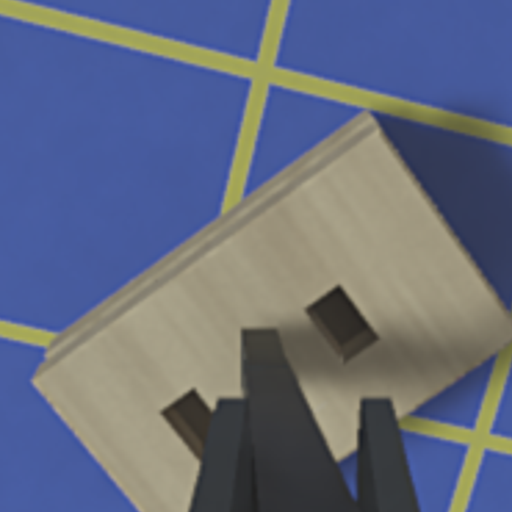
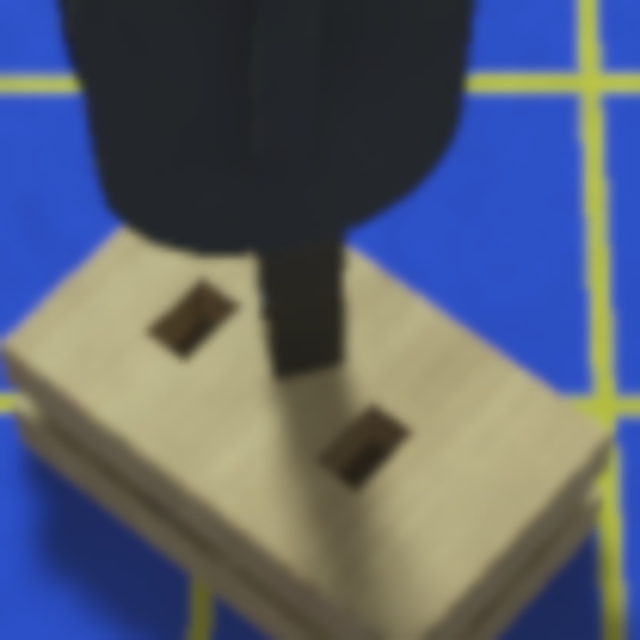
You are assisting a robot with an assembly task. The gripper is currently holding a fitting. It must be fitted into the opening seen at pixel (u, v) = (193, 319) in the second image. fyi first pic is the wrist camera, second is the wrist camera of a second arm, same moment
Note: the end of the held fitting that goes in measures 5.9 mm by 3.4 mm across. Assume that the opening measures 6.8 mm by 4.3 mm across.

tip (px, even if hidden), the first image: (258, 353)
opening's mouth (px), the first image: (197, 426)
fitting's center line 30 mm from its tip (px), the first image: (287, 479)
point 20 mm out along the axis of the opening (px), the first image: (189, 504)
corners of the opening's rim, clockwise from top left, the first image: (158, 412), (193, 387), (235, 439), (201, 464)
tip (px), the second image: (306, 358)
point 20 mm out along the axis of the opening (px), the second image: (178, 170)
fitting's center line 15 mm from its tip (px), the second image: (298, 263)
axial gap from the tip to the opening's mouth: 0.9 mm
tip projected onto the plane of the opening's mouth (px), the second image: (306, 364)
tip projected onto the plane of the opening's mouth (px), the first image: (258, 351)
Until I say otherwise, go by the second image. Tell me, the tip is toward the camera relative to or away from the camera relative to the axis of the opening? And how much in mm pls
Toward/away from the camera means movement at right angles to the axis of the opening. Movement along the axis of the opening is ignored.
toward, 4.6 mm
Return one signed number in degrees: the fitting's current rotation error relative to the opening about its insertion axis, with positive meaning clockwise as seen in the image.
36
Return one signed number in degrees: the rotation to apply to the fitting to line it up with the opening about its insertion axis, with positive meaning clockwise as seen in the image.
-36
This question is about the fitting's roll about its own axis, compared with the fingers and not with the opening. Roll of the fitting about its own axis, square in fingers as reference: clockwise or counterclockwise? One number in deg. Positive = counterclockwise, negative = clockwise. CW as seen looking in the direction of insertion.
0
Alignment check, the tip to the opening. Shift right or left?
left
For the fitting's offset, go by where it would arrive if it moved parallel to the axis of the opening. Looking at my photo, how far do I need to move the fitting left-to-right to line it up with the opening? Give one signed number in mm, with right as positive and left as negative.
-8.5 mm
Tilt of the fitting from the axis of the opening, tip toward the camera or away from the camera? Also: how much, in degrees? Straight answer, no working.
away, 4 degrees
